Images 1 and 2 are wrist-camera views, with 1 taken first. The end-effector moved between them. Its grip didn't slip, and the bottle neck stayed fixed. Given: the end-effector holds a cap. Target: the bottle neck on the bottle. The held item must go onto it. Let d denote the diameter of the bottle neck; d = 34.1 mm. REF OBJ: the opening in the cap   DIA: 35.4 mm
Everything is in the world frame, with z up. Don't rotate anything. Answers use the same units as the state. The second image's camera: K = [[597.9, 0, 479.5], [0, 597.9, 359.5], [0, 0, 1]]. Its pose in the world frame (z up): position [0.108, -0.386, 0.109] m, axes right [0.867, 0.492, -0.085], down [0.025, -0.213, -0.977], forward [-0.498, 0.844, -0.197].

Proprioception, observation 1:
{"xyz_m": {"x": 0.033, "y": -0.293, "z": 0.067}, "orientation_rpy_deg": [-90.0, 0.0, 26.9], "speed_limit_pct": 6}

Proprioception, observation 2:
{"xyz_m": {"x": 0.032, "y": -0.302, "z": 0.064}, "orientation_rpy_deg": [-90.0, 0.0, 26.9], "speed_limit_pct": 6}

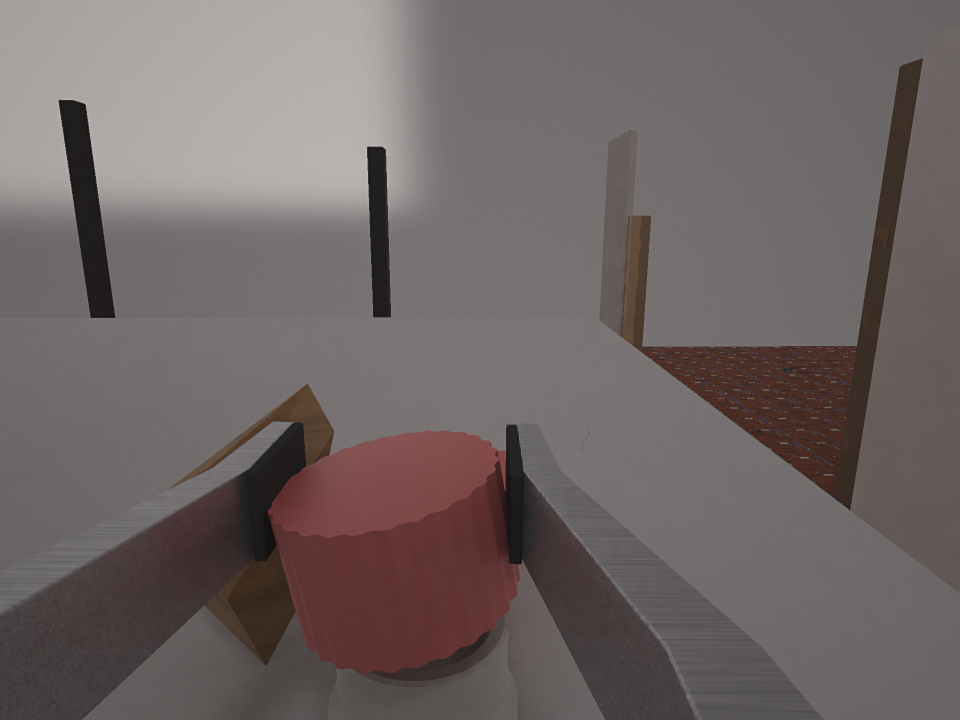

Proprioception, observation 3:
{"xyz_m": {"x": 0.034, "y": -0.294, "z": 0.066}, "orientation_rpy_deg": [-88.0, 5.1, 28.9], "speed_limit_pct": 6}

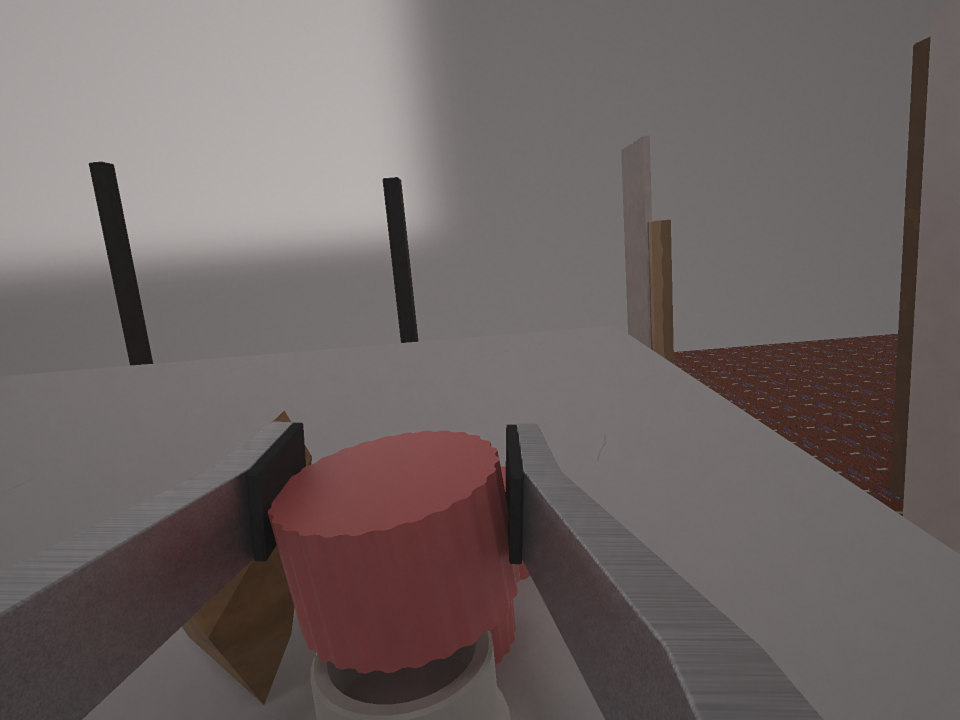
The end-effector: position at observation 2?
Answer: {"x": 0.032, "y": -0.302, "z": 0.064}
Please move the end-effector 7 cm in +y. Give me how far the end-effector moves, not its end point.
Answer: {"x": 0.000, "y": 0.070, "z": 0.000}
